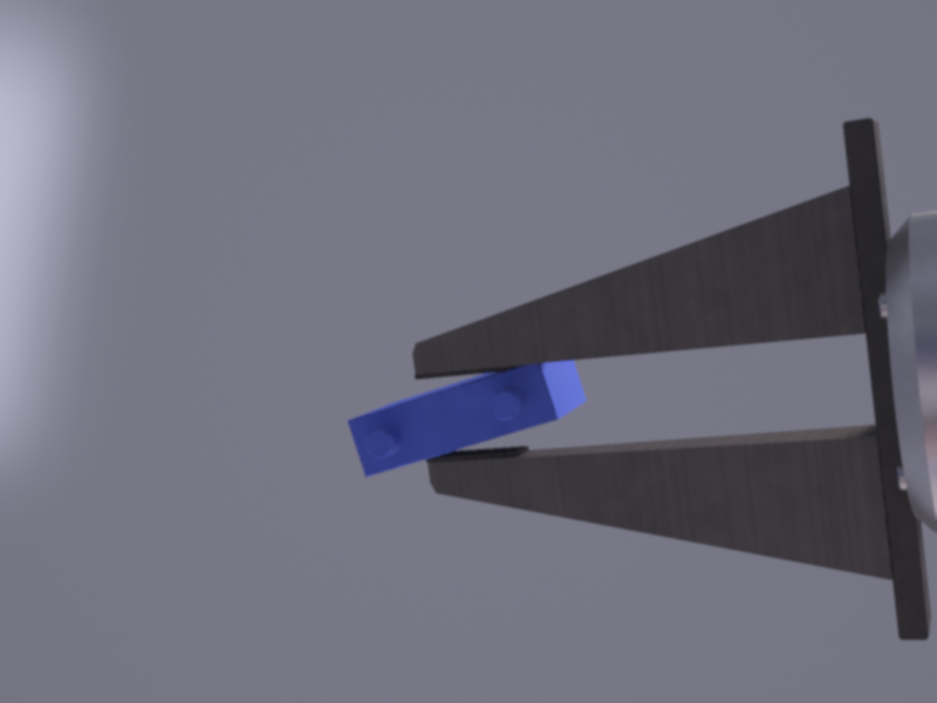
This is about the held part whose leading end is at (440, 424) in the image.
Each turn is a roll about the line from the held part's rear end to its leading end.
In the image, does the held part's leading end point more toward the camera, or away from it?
toward
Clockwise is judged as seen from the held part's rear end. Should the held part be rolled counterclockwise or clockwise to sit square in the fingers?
counterclockwise
